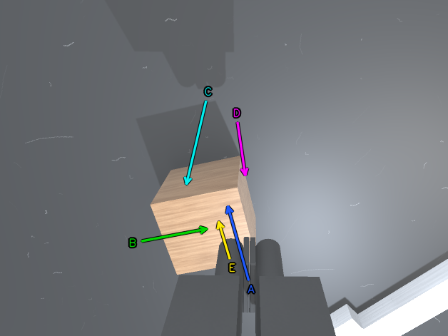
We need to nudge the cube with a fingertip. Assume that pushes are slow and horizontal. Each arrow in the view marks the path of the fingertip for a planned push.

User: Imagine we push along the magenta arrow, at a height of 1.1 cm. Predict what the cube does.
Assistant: It slides, and turns clockwise by about 15° (seen from above).
